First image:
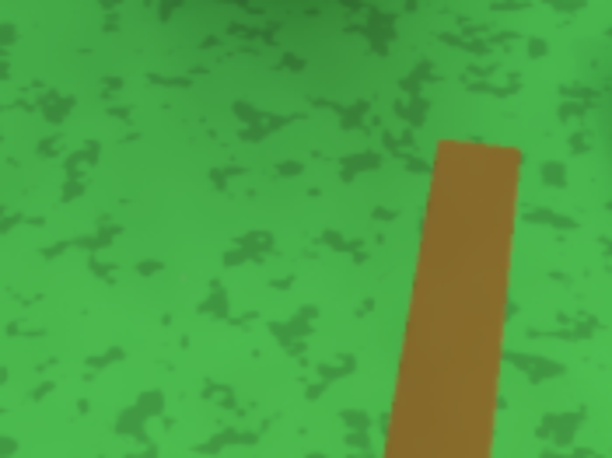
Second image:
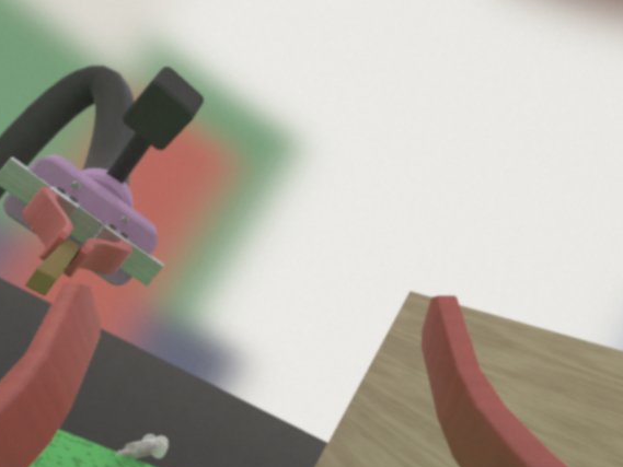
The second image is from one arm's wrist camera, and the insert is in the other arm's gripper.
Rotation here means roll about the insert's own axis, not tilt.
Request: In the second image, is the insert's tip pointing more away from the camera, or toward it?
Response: toward
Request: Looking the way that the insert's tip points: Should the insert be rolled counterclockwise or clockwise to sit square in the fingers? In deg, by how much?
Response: counterclockwise, 5°
